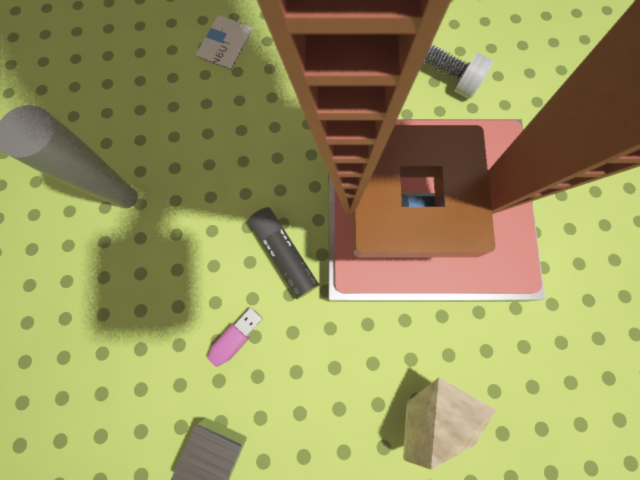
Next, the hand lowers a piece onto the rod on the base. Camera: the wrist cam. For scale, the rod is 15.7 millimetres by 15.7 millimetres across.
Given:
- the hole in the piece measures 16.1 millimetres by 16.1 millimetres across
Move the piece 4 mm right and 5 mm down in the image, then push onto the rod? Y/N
Yes. It's already straight, so go ahead.
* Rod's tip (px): (423, 209)
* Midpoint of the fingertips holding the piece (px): (418, 196)
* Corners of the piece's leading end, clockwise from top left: (351, 139), (471, 139), (482, 257), (353, 257)
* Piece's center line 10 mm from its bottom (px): (421, 187)
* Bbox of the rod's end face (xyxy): [408, 196, 438, 223]
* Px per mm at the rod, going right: 2.4
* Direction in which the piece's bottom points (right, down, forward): [0.00, 0.22, 0.98]
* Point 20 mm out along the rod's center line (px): (438, 193)
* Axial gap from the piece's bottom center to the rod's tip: 3 mm
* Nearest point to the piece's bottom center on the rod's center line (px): (425, 207)
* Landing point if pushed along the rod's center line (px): (412, 198)
